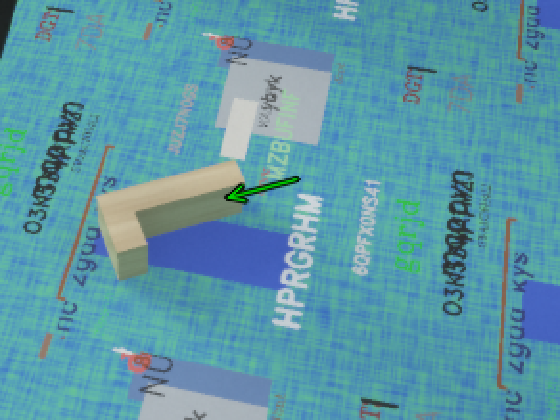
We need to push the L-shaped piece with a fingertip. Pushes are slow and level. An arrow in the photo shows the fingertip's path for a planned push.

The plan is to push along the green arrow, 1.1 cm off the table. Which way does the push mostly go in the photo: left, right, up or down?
left

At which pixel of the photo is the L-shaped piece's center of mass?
[161, 213]

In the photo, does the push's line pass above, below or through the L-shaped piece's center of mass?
Through it

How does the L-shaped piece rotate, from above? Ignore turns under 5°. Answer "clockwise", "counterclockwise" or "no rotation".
no rotation
